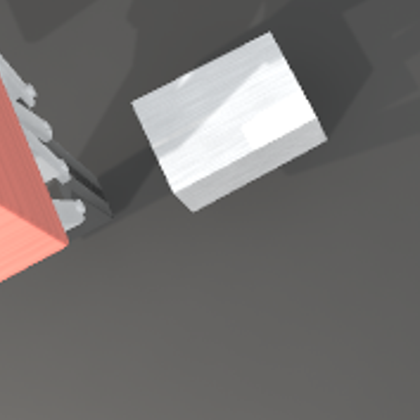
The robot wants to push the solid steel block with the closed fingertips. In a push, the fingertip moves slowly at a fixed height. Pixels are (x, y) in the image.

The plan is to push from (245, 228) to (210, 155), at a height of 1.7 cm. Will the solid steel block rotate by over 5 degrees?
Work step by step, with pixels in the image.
In the image, it goes mostly up.
The center of mass is at (231, 121).
The push's line passes left of the center of mass.
Pushing up, left of the center of mass, turns it clockwise.
Answer: Yes.
